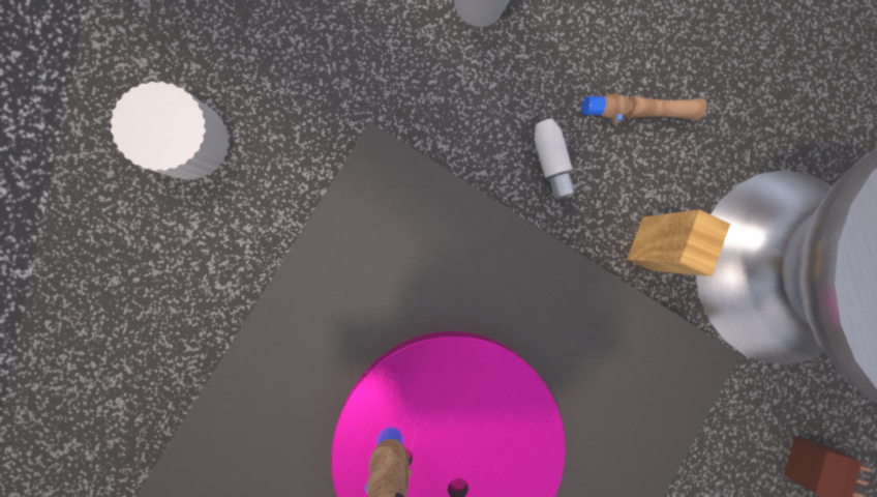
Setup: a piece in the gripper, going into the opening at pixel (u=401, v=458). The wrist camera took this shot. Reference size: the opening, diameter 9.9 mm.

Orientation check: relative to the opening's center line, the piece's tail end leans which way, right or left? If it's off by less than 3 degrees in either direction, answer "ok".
ok
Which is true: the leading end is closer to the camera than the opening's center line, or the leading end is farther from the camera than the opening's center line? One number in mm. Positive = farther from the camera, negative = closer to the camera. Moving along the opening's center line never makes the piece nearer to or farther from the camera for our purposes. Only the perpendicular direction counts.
-24.6
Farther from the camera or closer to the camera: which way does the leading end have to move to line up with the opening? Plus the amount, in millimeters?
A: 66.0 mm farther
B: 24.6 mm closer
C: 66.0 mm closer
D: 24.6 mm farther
D
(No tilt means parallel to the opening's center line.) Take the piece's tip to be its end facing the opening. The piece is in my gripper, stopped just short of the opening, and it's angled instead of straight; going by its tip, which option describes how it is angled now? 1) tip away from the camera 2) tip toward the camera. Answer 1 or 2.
1
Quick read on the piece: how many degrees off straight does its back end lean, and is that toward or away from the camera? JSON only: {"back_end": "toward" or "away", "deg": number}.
{"back_end": "toward", "deg": 4}
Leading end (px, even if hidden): [390, 440]
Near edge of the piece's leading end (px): [391, 427]
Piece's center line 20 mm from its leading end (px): [388, 470]
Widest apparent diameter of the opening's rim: 22 px
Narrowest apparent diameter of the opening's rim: 21 px
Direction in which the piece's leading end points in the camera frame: [-0.12, 0.07, 0.99]
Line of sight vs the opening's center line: 31 degrees
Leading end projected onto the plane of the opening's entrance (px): [393, 403]
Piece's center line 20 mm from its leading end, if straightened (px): [386, 476]
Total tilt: 5 degrees
